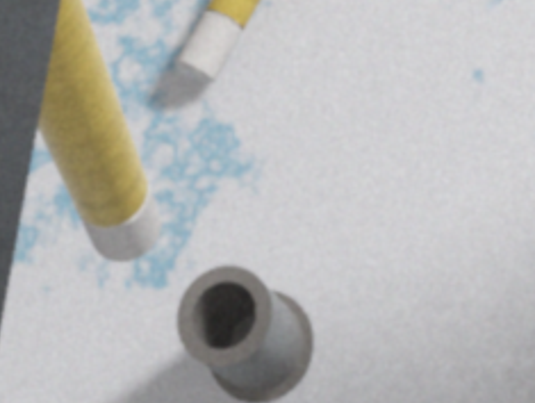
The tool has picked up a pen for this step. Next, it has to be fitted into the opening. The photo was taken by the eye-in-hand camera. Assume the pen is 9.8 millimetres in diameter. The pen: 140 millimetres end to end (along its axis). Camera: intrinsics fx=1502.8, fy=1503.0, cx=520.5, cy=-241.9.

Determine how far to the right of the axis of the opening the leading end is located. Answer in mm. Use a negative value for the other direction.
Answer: 1.3
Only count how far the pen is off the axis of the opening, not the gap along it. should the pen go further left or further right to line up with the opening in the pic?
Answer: further left
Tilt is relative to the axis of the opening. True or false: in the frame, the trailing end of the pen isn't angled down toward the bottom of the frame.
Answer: True
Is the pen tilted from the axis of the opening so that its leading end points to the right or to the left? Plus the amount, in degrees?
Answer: 5 degrees left
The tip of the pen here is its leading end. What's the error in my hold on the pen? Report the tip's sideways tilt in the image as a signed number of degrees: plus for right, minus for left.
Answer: -5°
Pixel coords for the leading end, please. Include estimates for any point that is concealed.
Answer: [127, 230]
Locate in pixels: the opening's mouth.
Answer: [224, 314]
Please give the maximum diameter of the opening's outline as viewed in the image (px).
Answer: 70
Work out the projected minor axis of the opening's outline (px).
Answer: 62
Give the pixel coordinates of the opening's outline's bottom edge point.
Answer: [221, 349]
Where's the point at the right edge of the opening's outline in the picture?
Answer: [256, 314]
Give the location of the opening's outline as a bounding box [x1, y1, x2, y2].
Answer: [191, 281, 256, 349]
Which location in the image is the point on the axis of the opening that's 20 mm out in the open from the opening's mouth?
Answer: [199, 294]
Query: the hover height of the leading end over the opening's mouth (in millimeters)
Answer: 71.2
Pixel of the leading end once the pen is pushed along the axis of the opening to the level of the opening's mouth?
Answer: [231, 318]
